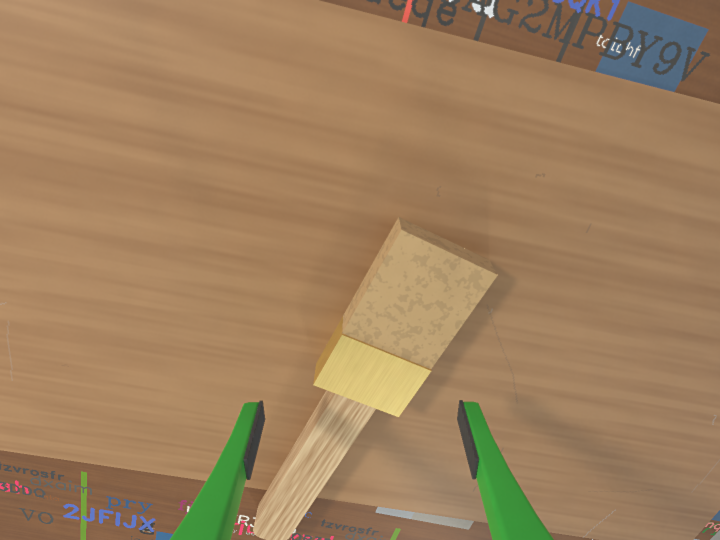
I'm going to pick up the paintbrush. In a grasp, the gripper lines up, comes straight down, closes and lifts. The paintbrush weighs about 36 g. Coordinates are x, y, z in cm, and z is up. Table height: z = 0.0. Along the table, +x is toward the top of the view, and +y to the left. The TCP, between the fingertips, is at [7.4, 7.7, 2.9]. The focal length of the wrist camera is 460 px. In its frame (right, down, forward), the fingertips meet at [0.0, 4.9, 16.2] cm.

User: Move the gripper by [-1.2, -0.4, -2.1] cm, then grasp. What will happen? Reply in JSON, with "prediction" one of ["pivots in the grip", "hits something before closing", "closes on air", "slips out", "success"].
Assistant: {"prediction": "success"}

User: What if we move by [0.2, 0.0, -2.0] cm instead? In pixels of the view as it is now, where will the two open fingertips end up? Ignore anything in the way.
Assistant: [273, 368] and [448, 367]

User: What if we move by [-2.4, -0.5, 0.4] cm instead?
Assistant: [282, 468] and [467, 468]

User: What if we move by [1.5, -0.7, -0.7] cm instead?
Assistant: [284, 362] and [479, 361]

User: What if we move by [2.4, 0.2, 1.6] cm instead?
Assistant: [238, 386] and [468, 386]

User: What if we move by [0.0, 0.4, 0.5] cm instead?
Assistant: [250, 420] and [449, 419]

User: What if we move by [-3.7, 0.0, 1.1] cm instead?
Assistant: [268, 507] and [453, 507]
